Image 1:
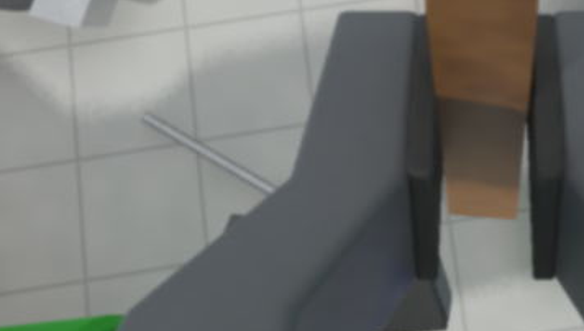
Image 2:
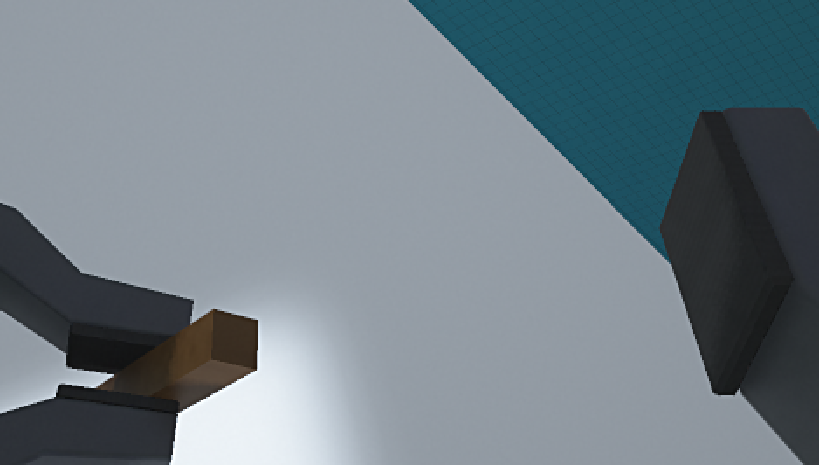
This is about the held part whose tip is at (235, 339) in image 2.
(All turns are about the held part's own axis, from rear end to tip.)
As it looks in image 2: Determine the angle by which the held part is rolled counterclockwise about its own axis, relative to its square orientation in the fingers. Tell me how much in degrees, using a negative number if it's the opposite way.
+5
